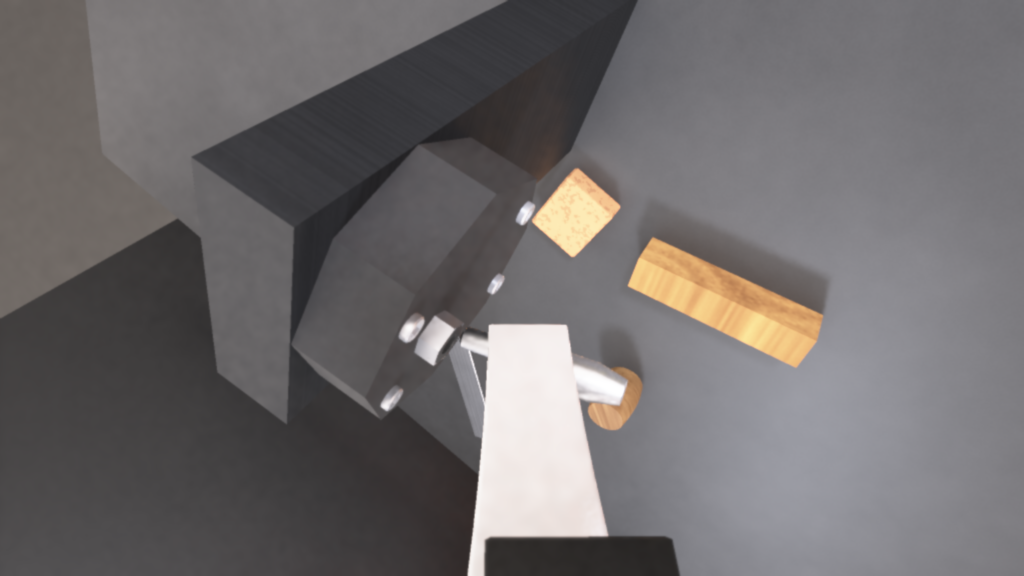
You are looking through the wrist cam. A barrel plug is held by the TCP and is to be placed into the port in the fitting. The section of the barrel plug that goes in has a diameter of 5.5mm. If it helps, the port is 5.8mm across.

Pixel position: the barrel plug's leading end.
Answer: (463, 336)
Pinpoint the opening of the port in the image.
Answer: (448, 344)
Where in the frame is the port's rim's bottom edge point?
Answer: (442, 354)
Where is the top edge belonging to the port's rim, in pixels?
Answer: (455, 334)
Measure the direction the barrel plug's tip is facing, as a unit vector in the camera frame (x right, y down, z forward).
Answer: [-0.91, -0.29, 0.29]
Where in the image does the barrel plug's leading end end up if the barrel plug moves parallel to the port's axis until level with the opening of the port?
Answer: (457, 332)
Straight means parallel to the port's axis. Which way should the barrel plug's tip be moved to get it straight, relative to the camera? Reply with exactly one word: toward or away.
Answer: toward
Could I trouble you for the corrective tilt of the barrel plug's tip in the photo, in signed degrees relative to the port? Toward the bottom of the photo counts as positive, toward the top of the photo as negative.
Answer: -14°
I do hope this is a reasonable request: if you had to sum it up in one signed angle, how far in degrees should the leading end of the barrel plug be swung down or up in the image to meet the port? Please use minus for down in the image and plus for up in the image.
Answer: +14°
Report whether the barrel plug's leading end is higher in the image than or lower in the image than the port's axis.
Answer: Higher
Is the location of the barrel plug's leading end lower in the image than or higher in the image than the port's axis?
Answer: Higher
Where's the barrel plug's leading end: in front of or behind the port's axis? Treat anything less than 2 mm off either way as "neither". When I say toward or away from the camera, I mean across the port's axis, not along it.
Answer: neither
